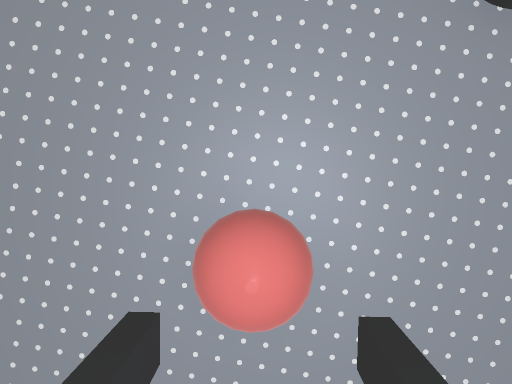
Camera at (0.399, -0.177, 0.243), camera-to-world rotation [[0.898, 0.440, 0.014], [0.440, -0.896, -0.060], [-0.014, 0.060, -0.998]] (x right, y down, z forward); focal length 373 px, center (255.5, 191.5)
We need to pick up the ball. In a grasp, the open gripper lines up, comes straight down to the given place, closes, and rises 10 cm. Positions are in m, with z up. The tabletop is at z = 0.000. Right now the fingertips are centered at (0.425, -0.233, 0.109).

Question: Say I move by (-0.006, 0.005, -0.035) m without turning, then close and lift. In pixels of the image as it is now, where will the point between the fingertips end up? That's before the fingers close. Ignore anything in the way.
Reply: (250, 289)

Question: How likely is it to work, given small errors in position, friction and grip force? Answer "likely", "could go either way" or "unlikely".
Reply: unlikely

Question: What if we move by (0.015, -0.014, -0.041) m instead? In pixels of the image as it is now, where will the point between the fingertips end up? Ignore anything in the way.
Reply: (274, 338)

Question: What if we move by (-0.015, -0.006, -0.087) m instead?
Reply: (233, 270)
